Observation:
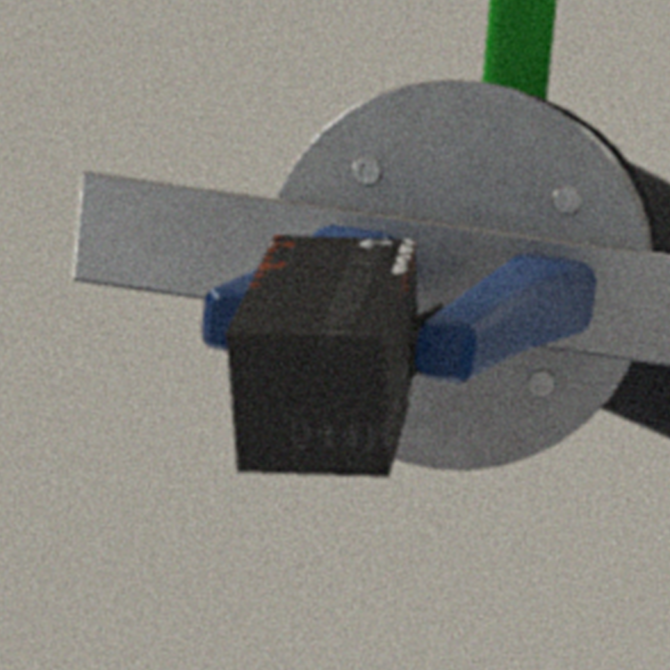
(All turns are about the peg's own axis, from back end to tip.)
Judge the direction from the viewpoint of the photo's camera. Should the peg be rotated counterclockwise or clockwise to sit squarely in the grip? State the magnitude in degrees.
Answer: clockwise, 6°

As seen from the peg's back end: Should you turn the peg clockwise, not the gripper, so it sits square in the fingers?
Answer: no
